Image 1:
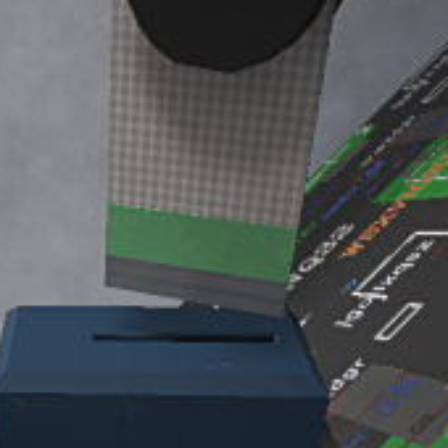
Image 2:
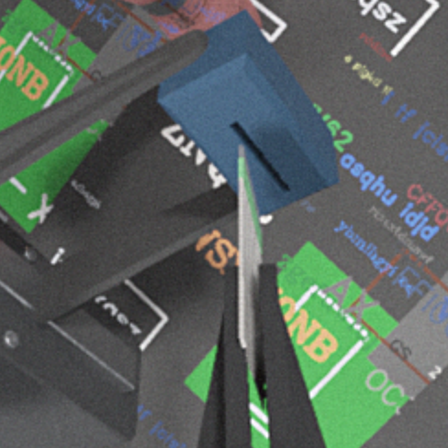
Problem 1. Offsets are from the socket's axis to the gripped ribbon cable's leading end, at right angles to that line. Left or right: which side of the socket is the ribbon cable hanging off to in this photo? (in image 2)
left

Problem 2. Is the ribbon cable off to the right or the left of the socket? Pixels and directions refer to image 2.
It's off to the left.

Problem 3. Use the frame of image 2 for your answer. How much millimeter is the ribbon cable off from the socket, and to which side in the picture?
3 mm to the left

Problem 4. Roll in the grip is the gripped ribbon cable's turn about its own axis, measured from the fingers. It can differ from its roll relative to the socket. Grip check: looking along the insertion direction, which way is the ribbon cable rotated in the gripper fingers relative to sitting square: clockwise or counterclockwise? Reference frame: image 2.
Counterclockwise

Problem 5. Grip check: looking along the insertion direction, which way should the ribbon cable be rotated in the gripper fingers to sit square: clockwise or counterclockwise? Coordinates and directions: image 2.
Clockwise

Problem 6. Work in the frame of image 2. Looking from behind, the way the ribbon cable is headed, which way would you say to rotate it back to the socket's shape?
Counterclockwise.

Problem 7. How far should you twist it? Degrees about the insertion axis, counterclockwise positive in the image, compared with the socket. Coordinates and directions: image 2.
+22

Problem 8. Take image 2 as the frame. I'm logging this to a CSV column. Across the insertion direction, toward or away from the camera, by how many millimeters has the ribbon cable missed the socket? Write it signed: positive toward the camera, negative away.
-2

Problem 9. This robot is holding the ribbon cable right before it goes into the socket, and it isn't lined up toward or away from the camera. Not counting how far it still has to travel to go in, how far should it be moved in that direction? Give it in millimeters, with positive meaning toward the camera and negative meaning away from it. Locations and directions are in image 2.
+2 mm

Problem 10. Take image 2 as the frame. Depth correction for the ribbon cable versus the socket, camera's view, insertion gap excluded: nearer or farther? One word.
nearer
